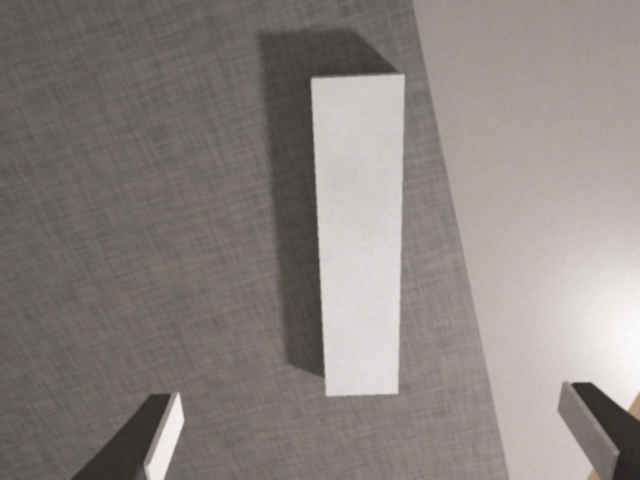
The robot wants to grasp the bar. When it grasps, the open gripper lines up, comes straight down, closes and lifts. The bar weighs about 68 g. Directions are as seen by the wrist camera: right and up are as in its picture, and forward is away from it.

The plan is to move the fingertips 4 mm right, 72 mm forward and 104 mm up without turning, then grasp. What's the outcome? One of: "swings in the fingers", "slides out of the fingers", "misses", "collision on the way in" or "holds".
holds

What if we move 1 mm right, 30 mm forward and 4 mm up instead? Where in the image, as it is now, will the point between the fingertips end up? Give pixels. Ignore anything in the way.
(363, 357)

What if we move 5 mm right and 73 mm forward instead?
(364, 342)

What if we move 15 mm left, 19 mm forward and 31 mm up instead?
(311, 276)

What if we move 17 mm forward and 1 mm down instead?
(363, 384)
